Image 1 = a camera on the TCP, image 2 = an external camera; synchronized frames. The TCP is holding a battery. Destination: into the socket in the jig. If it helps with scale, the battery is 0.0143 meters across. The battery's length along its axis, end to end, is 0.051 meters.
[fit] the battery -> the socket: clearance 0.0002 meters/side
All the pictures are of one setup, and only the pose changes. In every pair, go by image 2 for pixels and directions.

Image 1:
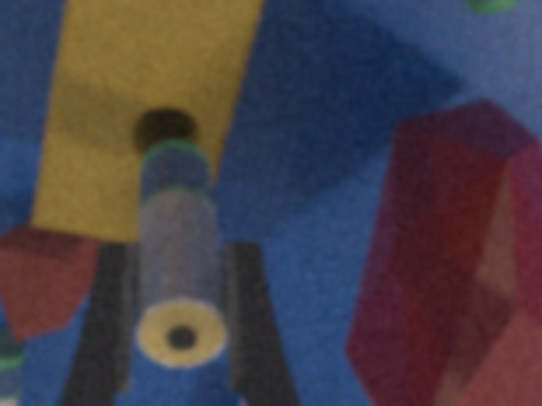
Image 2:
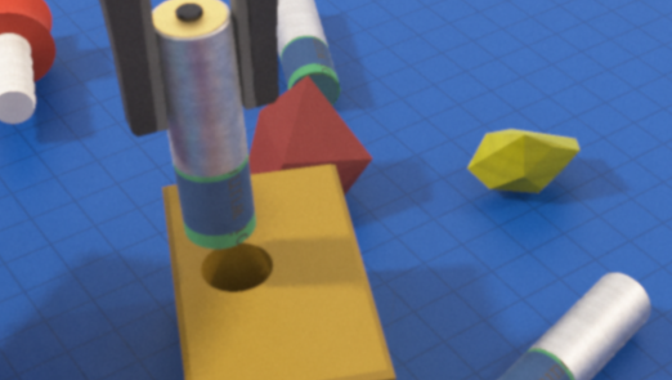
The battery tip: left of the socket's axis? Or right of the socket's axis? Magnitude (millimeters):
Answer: Left, 2.4 mm
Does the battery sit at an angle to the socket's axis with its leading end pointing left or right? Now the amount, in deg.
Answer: Right, 2°
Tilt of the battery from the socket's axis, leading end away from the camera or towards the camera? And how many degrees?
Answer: 0°
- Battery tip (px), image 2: (220, 226)
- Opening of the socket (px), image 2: (237, 267)

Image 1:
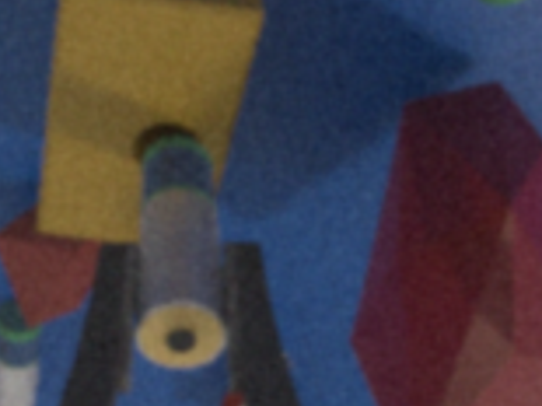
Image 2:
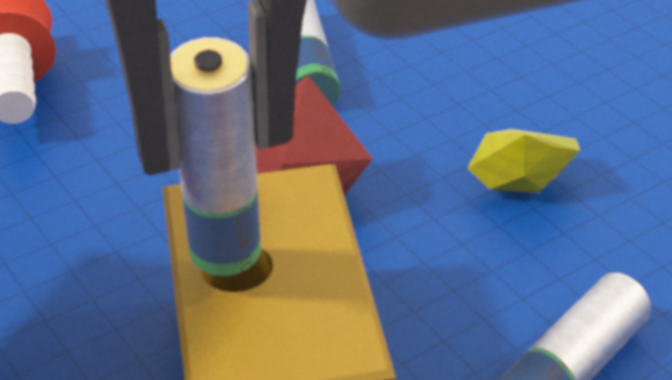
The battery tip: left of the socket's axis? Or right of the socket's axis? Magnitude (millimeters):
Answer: Left, 2.0 mm
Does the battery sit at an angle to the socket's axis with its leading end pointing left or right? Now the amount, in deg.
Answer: Left, 1°
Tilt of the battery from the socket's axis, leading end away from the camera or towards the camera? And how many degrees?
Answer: Away, 8°
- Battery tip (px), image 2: (225, 249)
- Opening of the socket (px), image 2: (237, 267)

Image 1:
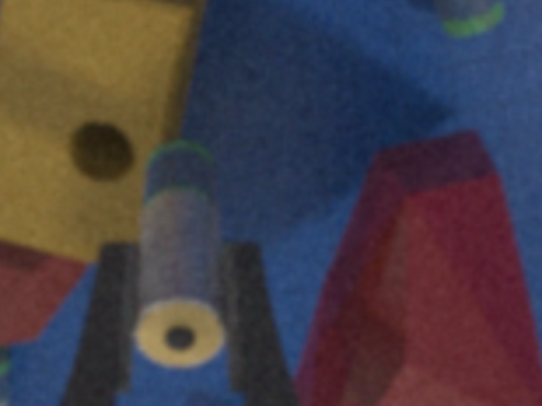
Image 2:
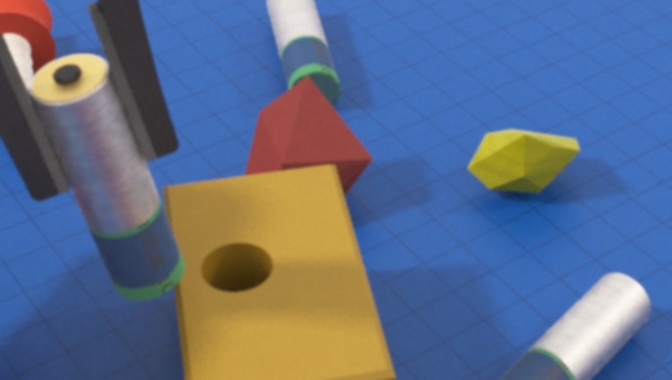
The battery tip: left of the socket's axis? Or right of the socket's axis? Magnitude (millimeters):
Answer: Left, 17.4 mm
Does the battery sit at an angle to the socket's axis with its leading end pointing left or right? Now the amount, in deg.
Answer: Right, 9°
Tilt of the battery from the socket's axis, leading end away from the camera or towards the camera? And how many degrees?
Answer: 0°
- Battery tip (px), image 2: (149, 275)
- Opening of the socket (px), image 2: (237, 267)

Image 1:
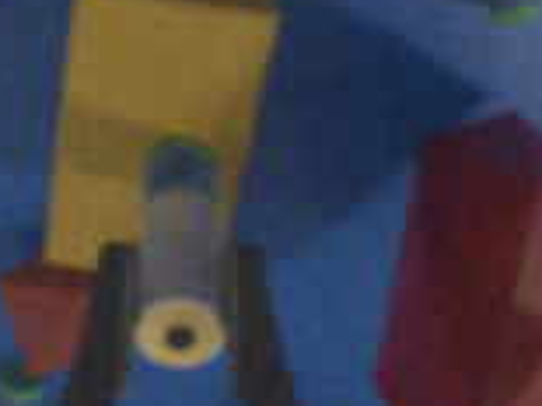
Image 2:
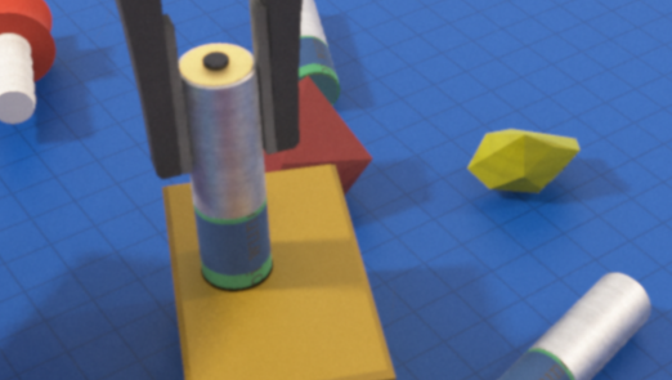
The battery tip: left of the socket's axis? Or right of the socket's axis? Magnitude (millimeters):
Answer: 0.0 mm
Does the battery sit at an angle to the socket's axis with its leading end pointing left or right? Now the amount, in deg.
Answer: 0°
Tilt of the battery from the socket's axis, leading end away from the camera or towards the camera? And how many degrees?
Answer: 0°
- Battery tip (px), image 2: (236, 265)
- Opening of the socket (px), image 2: (237, 267)
